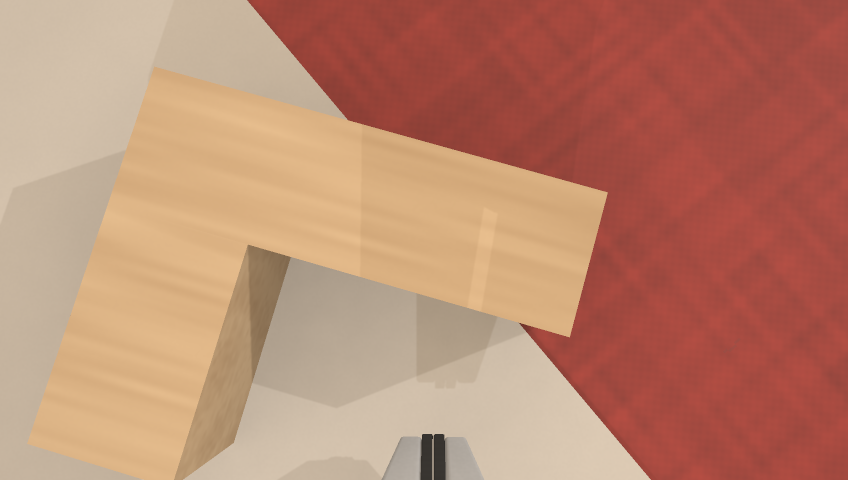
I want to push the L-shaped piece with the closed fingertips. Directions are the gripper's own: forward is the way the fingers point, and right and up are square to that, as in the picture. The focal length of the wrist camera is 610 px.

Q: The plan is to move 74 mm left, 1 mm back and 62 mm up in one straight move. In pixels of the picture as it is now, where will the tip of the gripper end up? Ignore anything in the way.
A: (15, 175)

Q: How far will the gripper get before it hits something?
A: About 41 mm

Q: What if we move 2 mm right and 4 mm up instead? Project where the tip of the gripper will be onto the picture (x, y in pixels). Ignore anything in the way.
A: (442, 445)
